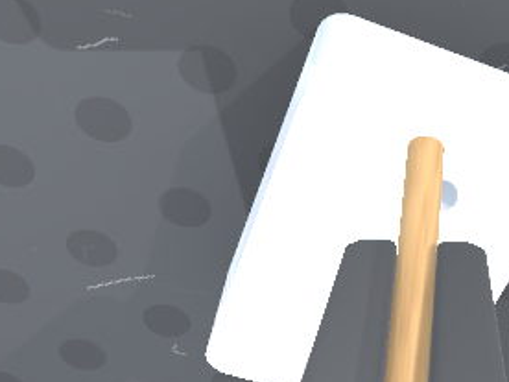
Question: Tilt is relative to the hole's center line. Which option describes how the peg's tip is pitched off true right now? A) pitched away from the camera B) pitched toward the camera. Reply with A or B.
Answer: B

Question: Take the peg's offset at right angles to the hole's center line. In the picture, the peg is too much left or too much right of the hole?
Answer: Too much left

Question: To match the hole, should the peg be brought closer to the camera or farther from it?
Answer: Farther

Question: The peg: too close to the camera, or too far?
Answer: Too close

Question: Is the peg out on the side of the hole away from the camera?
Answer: No
